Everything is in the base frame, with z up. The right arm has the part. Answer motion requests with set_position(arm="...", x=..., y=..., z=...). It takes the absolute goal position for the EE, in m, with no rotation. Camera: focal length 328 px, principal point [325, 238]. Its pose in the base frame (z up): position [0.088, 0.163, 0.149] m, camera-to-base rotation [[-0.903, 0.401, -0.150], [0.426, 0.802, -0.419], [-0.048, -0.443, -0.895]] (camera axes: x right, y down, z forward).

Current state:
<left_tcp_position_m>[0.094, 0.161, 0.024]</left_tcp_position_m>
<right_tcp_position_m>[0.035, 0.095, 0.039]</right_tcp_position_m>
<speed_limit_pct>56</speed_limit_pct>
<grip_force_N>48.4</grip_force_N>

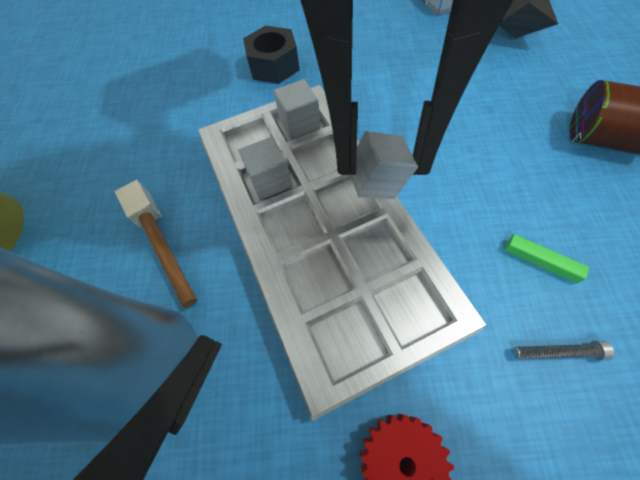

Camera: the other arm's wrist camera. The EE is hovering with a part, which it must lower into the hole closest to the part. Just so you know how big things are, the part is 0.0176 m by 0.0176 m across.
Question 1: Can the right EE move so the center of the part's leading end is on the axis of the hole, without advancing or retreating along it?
set_position(arm="right", x=0.043, y=0.089, z=0.039)
